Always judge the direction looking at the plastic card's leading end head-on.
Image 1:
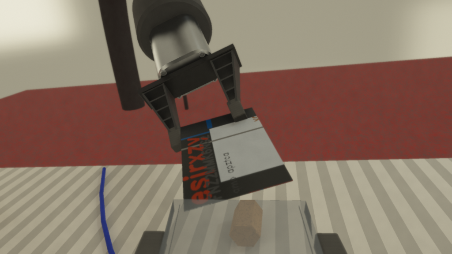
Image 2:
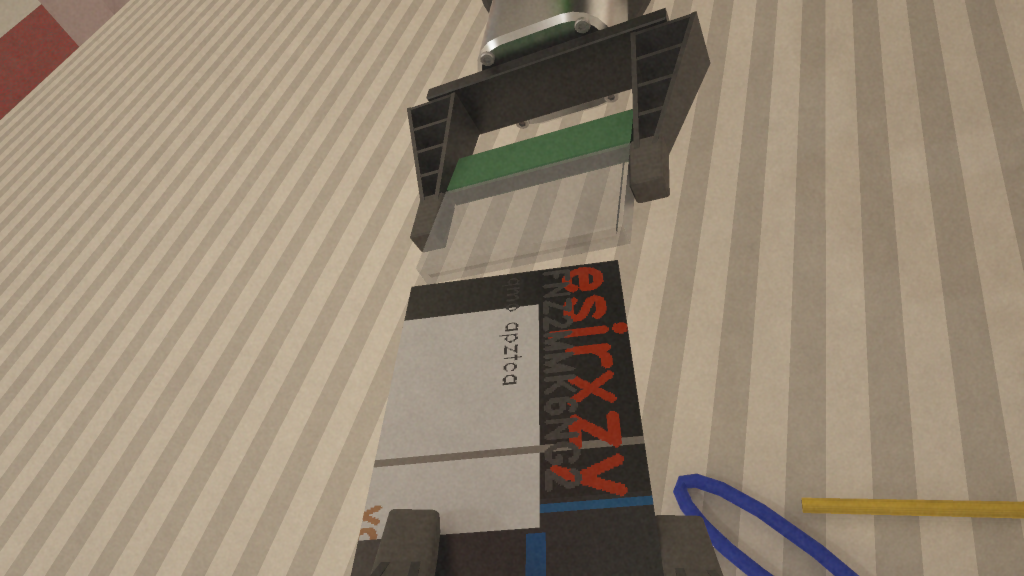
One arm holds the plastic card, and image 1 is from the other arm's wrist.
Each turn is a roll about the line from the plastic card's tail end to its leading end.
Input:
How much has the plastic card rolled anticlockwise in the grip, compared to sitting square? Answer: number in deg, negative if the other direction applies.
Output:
-11
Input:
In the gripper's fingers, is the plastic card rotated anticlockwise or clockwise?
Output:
clockwise
